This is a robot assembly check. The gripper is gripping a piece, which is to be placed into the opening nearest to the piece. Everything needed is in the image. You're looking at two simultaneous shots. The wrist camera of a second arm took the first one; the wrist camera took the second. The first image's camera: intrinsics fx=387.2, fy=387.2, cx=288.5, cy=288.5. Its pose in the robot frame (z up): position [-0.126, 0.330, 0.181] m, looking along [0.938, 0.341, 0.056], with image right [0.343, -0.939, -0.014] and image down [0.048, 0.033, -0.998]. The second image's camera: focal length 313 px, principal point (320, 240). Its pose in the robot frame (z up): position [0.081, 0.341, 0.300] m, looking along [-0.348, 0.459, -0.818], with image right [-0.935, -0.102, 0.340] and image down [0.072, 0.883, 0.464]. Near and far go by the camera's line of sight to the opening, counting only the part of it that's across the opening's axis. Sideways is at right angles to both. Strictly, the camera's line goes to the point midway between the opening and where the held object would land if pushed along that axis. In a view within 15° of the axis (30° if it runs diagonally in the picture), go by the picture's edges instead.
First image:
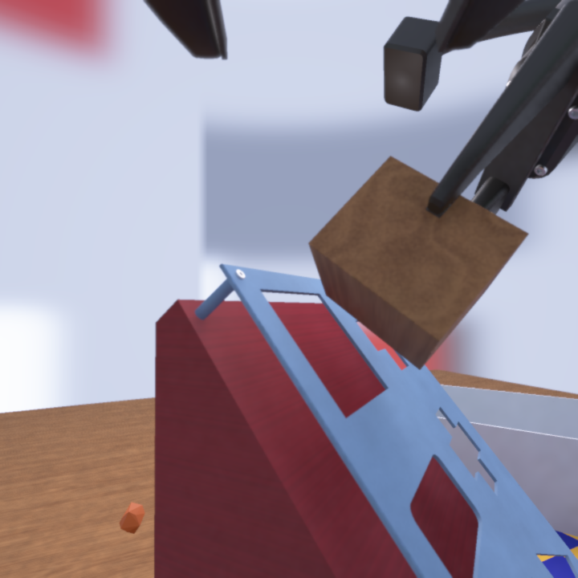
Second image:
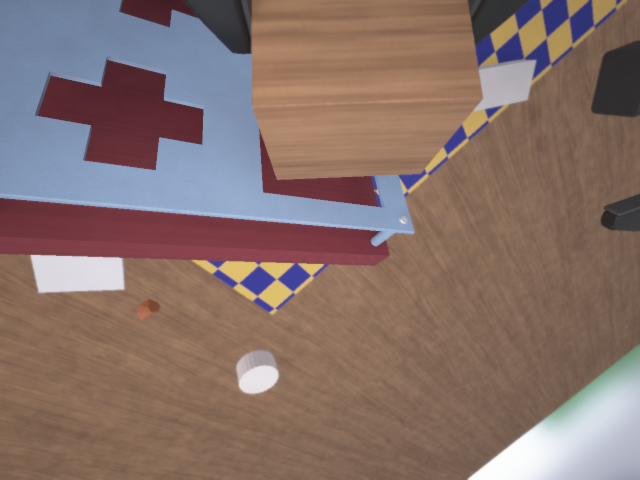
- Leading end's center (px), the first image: (369, 312)
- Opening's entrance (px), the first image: (330, 343)
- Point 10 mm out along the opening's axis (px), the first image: (348, 328)
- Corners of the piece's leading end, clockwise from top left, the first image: (308, 243), (439, 341), (419, 370), (325, 295)
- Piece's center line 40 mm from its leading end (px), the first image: (433, 239)
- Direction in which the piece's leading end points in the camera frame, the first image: [-0.67, 0.73, -0.13]
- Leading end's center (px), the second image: (344, 111)
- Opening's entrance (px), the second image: (320, 148)
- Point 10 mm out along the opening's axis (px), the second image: (330, 132)
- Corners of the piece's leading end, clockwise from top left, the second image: (274, 53), (406, 49), (420, 174), (277, 180)
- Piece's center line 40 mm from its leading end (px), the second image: (357, 23)
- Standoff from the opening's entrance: 21.1 mm
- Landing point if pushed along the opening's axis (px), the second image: (322, 147)
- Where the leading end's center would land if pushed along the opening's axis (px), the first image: (329, 344)
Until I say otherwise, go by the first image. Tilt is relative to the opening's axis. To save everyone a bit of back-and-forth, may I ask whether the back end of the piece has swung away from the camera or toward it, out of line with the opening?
Away
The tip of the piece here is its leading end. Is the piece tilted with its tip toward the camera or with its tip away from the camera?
It's tilted 27° with its tip toward the camera.
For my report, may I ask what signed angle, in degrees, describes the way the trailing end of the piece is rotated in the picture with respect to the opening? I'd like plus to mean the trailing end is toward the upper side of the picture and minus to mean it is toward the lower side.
+10°
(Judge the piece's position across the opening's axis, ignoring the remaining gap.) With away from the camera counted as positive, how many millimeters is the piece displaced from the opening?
-1.2 mm
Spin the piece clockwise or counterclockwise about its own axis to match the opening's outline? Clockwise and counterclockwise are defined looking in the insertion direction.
Counterclockwise
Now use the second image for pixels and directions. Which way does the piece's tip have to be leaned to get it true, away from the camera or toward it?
Toward
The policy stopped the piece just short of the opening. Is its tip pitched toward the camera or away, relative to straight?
Its tip is pitched away from the camera.
